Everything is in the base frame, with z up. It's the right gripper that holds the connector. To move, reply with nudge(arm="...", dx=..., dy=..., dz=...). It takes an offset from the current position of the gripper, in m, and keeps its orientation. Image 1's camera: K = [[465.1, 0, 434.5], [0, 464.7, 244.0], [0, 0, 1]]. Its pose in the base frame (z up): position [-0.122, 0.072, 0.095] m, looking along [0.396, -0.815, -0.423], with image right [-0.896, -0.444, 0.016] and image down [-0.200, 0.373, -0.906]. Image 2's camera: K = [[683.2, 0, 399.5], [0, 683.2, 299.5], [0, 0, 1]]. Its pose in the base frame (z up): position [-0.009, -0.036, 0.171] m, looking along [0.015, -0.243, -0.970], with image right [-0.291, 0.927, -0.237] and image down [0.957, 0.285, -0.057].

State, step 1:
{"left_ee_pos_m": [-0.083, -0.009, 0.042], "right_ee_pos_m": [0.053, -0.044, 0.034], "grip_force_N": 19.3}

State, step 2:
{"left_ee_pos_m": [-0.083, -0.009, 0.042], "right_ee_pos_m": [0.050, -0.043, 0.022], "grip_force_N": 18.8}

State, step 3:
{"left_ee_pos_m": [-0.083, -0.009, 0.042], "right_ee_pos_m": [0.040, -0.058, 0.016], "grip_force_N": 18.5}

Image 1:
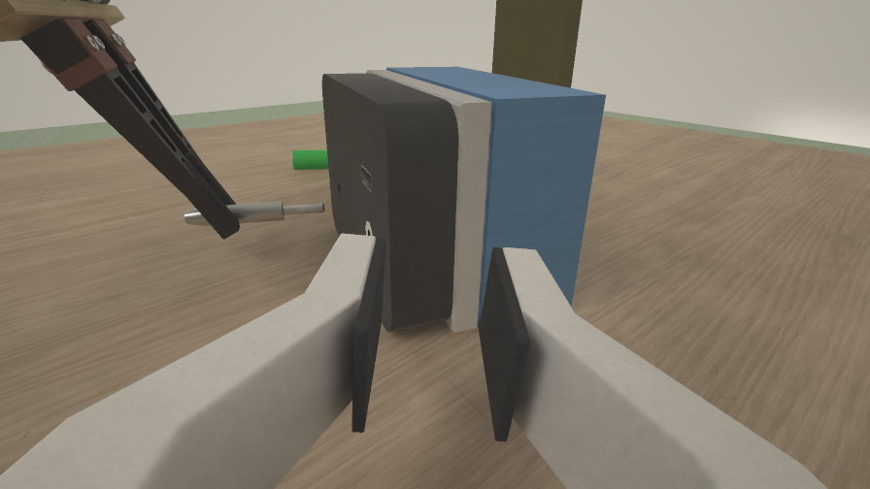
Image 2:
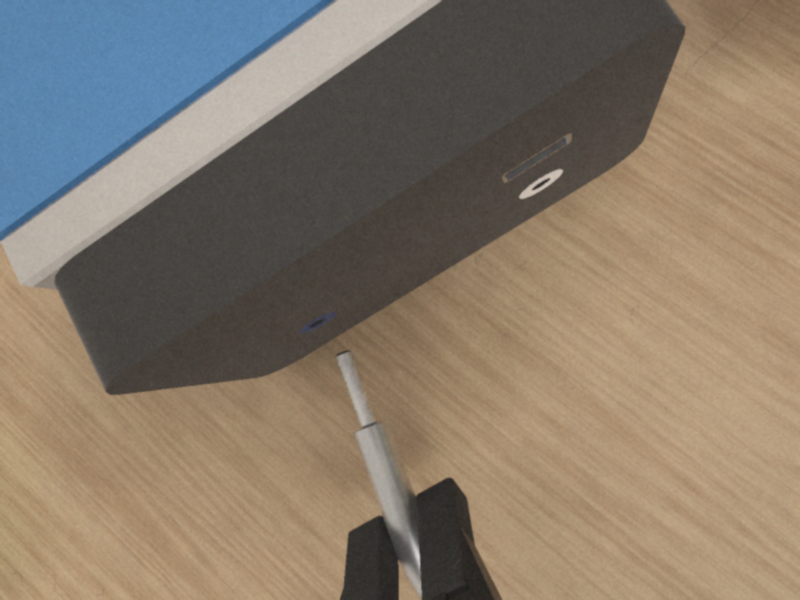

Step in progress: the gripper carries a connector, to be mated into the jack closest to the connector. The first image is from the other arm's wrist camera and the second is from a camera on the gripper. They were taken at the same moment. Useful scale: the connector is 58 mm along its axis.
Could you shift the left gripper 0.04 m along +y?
nudge(arm="left", dx=0.000, dy=0.040, dz=0.000)

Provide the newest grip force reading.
18.5 N
